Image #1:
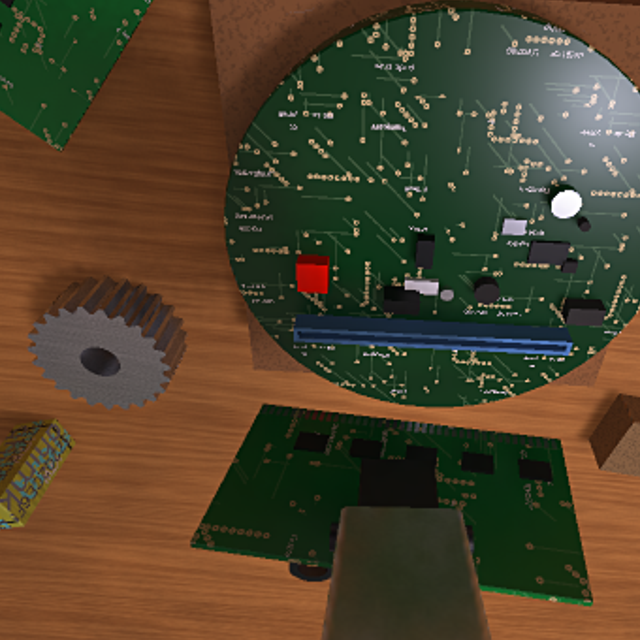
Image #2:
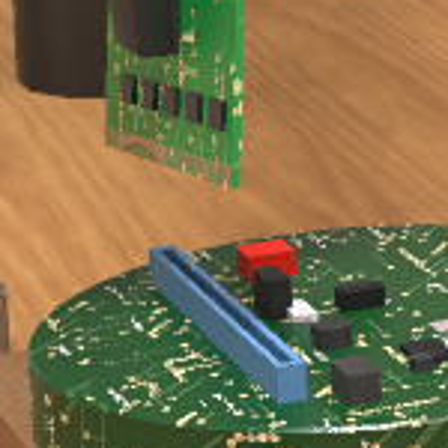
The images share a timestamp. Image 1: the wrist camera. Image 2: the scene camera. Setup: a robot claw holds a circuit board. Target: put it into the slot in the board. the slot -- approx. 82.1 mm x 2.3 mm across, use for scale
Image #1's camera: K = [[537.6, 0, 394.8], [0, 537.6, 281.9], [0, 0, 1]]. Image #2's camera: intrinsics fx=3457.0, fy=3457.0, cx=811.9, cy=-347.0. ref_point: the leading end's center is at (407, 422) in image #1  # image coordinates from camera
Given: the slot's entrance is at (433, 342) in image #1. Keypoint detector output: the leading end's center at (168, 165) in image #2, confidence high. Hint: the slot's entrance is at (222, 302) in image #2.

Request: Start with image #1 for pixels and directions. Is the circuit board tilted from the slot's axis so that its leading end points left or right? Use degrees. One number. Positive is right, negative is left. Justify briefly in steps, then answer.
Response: Leading end at (407, 422)
10 mm back along its center line: (403, 449)
If it were straight, that would be at (408, 452)
The difference has a component of 4.3 px left
At about 3.89 px/mm, that's 4.3 / 3.89 = 1.1 mm
Its back end leans asin(1.1 / 10) = 6° that way, so its leading end points right
Answer: +6
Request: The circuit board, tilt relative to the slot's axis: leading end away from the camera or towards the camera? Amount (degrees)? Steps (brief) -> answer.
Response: If it were straight, the circuit board would be seen about 49° from end-on
It's seen about 42° from end-on
Its back end leans 49 - 42 = 7° towards the camera, so its leading end points away from the camera
Answer: away, 7 degrees
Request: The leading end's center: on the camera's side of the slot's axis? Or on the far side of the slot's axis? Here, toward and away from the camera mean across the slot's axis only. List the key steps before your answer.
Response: Image #1: leading end at (407, 422), slot at (433, 342)
Image #2: leading end at (168, 165), slot at (222, 302)
Let g be the gap along the axis, d the offset away from image #1's camera, and s the offset to the right in image #1
s ≈ -8.3 mm
In image #1 it looks 21.4 mm out along the axis: 0.65 g + 0.76 d + 0.03 s = 21.4
In image #2 it looks 26.5 mm out along the axis: 0.96 g - 0.11 d - 0.27 s = 26.5
Solving: g = 26.0 mm, d = 6.3 mm
Answer: far side
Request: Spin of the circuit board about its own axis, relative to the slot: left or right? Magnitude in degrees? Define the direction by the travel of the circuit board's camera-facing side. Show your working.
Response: Across its leading end, its midline runs from (270, 406) to (552, 440)
Matched to the slot, that would run from (269, 403) to (552, 442)
So it's rolled about 1° left
Answer: left, 1 degree
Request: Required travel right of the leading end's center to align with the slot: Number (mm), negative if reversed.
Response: +8.3
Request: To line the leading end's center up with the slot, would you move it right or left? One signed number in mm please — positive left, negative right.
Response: -8.3
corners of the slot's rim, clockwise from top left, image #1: (302, 332), (563, 345), (561, 351), (302, 338)
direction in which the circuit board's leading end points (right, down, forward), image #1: [0.13, -0.45, 0.88]
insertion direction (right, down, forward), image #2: [0.03, 0.99, 0.12]
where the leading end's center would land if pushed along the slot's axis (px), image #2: (175, 297)
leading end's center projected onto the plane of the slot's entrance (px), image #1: (407, 358)
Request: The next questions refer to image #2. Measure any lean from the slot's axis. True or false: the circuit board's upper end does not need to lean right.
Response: true
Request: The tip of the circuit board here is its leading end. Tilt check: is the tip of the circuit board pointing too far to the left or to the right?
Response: left
